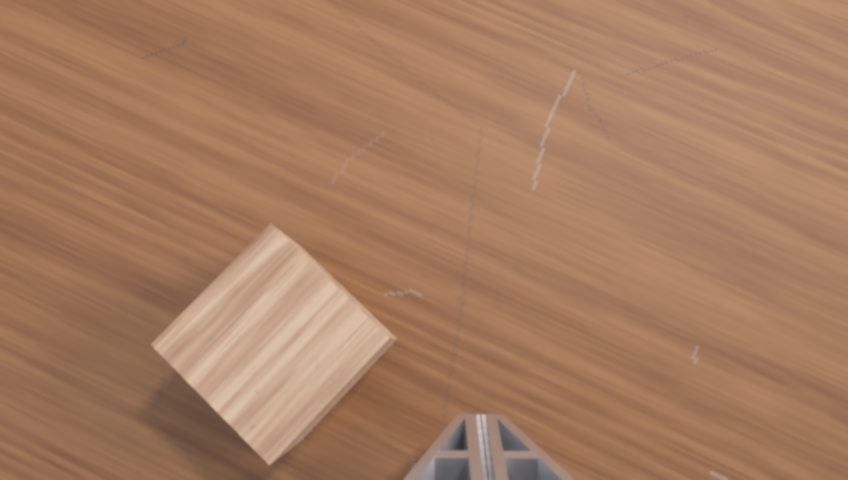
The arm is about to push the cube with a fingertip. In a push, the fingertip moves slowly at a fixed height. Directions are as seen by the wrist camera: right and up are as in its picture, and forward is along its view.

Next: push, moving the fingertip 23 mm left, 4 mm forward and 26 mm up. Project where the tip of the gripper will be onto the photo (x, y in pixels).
(359, 310)

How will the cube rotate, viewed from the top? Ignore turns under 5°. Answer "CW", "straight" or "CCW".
CCW
